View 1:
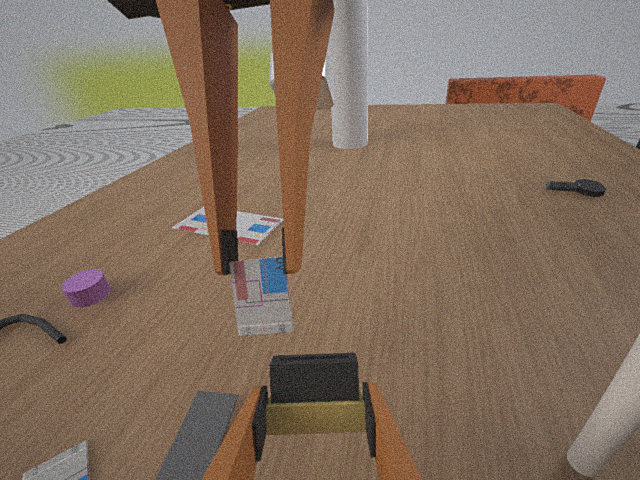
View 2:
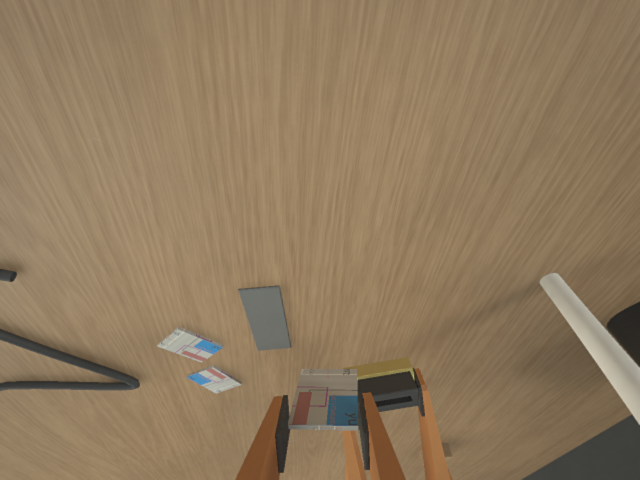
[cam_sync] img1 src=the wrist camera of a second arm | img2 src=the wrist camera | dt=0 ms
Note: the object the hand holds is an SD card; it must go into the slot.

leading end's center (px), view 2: x=329, y=370
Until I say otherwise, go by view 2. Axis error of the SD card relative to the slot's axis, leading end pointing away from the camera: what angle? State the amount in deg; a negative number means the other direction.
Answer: -2
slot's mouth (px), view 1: x=313, y=357
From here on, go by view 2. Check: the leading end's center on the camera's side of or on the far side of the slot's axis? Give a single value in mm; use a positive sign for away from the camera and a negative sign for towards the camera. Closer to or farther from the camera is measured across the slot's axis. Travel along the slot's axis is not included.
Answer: -21
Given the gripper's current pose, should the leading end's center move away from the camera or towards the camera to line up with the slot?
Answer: away
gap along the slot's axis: 3 mm
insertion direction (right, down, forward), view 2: [0.03, -0.17, 0.98]
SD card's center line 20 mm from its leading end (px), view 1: x=260, y=287
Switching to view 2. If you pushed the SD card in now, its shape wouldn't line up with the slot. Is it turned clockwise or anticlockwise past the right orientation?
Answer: It's turned clockwise past it.
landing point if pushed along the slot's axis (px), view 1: x=266, y=341
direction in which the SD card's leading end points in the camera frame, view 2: [0.09, -0.21, 0.97]
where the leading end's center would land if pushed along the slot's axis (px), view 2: x=329, y=366
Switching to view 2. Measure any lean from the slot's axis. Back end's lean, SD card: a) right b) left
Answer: b
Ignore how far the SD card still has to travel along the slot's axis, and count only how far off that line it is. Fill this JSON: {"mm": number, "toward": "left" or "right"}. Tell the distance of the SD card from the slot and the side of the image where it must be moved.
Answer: {"mm": 22, "toward": "right"}
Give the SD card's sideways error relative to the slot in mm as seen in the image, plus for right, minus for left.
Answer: -22 mm
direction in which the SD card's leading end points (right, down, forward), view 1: [0.11, 0.99, 0.03]
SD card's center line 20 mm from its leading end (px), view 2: x=325, y=403
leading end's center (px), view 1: x=265, y=333
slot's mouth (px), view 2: x=384, y=402
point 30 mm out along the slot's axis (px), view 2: x=398, y=457
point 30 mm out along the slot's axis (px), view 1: x=310, y=274
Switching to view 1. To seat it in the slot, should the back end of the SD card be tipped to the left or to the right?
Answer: right
